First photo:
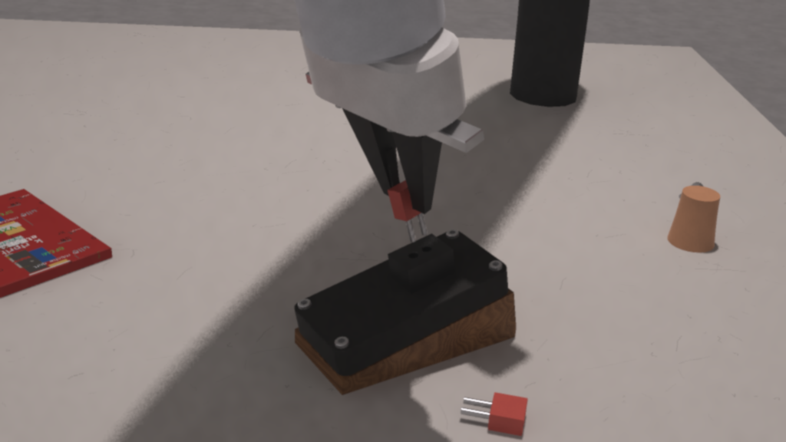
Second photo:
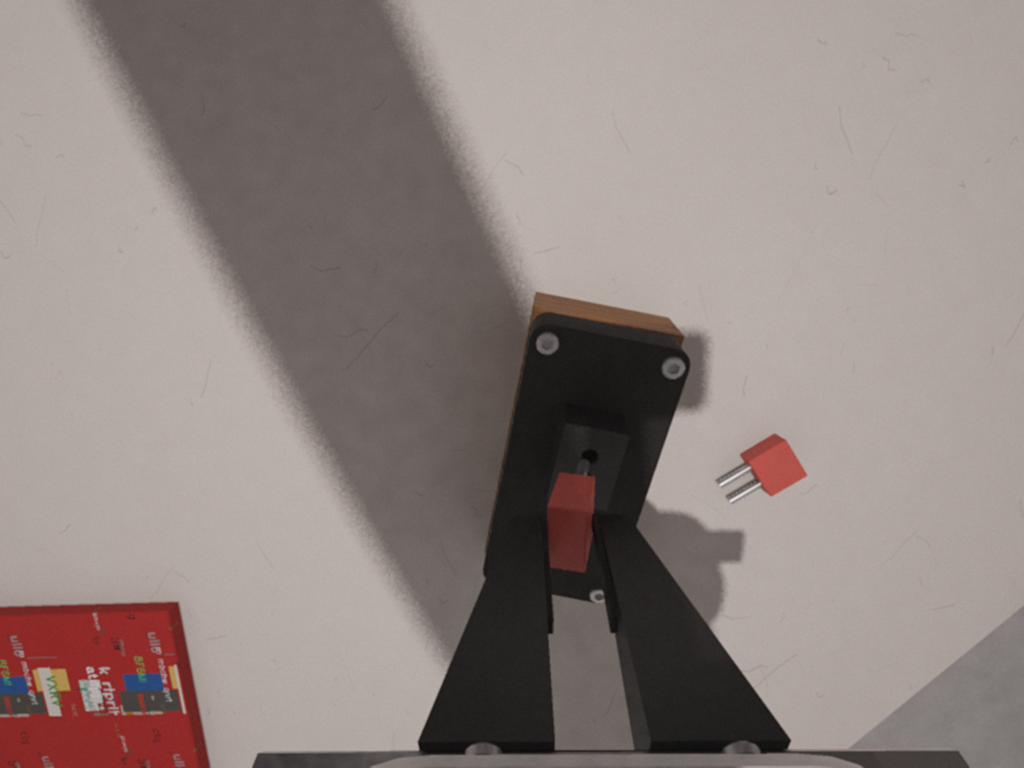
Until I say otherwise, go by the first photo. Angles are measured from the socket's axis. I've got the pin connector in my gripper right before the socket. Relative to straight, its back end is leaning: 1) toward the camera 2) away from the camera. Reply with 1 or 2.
2

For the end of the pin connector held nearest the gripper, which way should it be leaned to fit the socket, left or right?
right

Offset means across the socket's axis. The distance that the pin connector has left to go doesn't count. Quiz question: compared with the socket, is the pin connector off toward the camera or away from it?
Away from it

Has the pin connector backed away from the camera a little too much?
Yes

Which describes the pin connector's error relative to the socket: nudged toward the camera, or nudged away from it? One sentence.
It's nudged away from the camera.

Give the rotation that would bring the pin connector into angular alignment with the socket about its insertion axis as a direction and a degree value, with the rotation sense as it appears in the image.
clockwise 12 deg

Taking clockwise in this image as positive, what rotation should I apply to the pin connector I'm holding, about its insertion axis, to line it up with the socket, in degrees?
+12°

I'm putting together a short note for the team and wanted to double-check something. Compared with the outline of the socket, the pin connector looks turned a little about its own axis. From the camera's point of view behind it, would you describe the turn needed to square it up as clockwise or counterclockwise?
Clockwise
